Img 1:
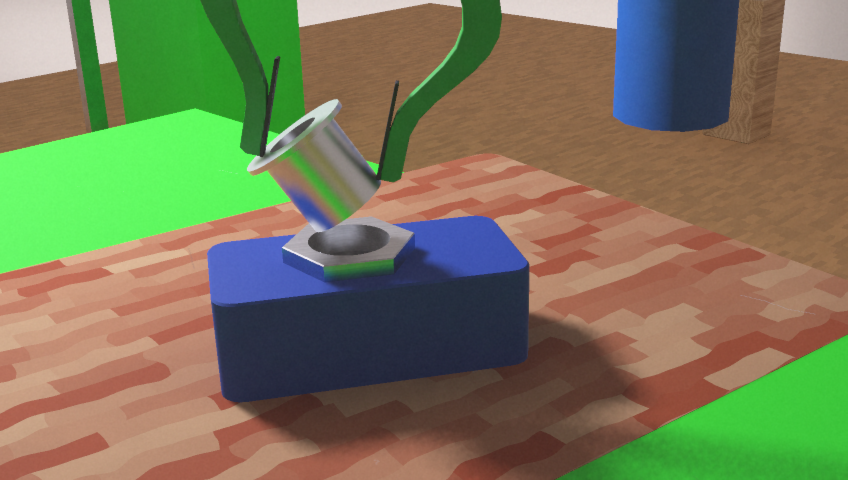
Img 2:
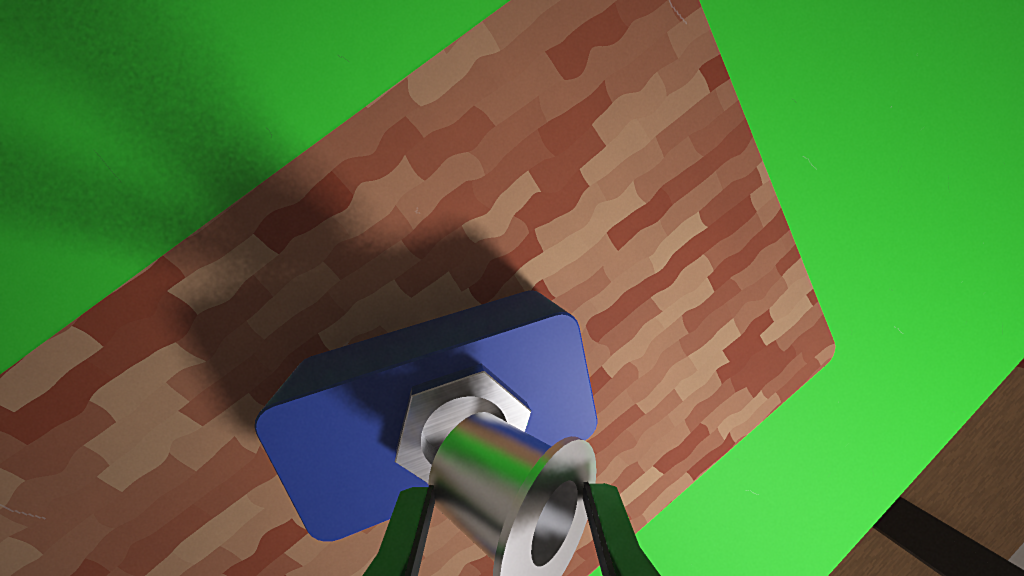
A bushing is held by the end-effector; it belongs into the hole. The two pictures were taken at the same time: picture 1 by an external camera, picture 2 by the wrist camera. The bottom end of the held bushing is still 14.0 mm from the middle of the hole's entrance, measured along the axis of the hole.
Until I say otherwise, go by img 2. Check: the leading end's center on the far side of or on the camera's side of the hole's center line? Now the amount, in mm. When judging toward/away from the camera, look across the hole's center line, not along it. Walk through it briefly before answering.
Img 2: leading end at (469, 460), hole at (465, 436)
Img 1: leading end at (347, 205), hole at (349, 239)
Let g be the gap along the axis, d the offset away from img 2's camera, and s the offset to the right in img 2
s ≈ -0.2 mm
In img 2 it looks 7.0 mm out along the axis: 0.59 g + 0.81 d = 7.0
In img 1 it looks 12.4 mm out along the axis: 0.93 g + 0.38 d - 0.01 s = 12.4
Solving: g = 14.0 mm, d = -1.5 mm
Answer: camera's side, 1.5 mm
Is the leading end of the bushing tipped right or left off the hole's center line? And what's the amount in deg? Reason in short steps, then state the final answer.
Leading end at (469, 460)
30 mm back along its center line: (548, 516)
If it were straight, that would be at (486, 552)
The difference has a component of 70.9 px right
At about 4.25 px/mm, that's 70.9 / 4.25 = 16.7 mm
Its rear end leans asin(16.7 / 30) = 34° that way, so its leading end points left
Answer: left, 34°
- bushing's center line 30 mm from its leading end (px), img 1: (296, 140)
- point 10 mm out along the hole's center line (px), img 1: (347, 214)
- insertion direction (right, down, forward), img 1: [0.02, 0.92, 0.38]
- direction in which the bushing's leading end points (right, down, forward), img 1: [0.58, 0.75, 0.31]
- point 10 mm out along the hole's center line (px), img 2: (469, 455)
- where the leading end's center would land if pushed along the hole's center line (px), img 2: (464, 432)
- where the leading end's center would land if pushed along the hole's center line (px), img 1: (349, 241)
